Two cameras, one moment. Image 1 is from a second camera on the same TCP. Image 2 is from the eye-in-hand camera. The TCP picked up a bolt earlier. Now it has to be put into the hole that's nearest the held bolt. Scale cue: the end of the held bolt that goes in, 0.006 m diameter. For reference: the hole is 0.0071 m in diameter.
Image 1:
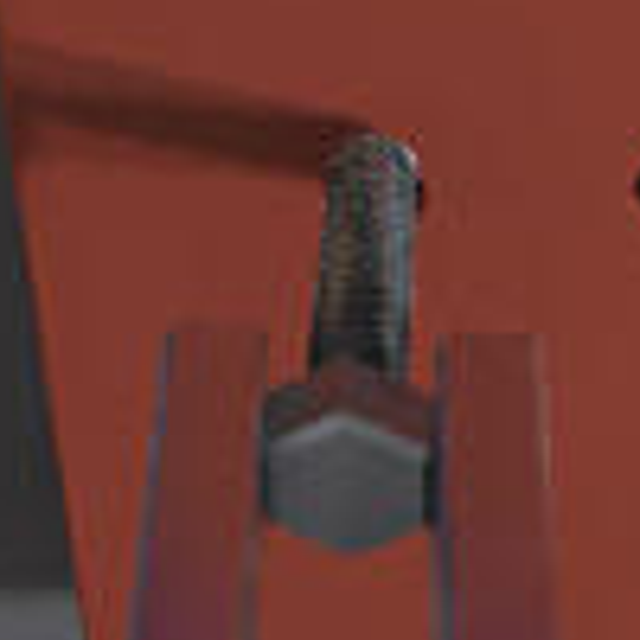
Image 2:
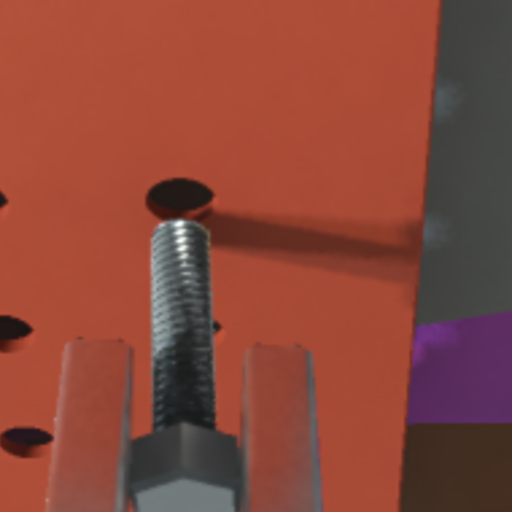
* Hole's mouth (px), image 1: (373, 198)
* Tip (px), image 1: (373, 168)
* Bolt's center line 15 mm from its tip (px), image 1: (360, 331)
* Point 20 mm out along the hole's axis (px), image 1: (369, 434)
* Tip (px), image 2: (180, 234)
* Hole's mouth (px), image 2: (180, 201)
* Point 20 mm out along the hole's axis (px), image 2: (174, 382)
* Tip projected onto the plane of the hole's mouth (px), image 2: (181, 225)
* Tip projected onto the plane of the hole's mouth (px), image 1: (373, 155)
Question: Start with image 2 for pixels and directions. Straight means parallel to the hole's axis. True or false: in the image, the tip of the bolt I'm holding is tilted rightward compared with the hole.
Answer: False
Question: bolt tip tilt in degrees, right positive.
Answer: -3
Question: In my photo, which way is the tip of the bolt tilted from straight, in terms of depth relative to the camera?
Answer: Toward the camera
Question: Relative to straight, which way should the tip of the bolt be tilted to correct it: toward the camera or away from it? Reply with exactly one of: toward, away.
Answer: away
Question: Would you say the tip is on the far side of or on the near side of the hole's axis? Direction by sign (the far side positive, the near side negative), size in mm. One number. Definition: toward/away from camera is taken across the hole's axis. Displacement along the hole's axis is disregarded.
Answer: 3.7
